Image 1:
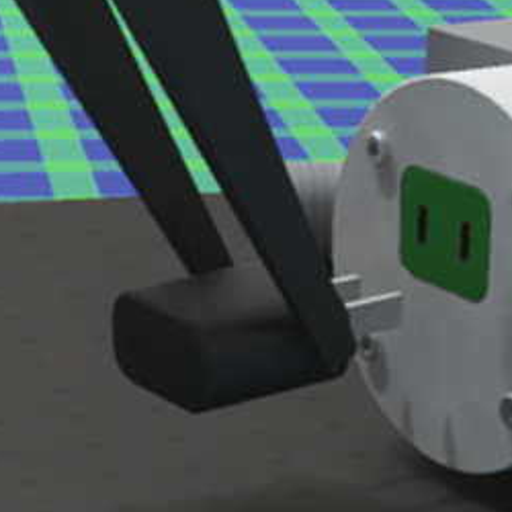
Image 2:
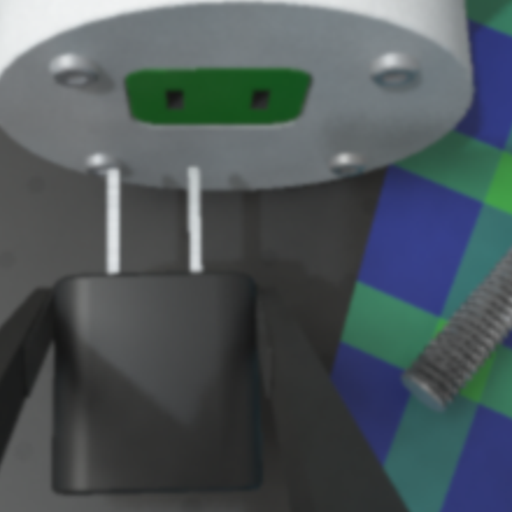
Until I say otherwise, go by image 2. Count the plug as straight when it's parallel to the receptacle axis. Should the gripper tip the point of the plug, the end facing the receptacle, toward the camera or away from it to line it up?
Away from it
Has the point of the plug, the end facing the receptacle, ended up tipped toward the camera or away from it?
Toward the camera
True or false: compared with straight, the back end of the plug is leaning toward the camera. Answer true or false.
false
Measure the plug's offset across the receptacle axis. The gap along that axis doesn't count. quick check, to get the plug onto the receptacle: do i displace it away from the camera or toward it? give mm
toward the camera, 14.6 mm
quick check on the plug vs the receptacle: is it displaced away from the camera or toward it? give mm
away from the camera, 14.6 mm
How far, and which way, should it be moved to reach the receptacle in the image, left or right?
9.8 mm right
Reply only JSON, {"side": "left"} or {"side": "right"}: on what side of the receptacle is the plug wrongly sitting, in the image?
{"side": "left"}
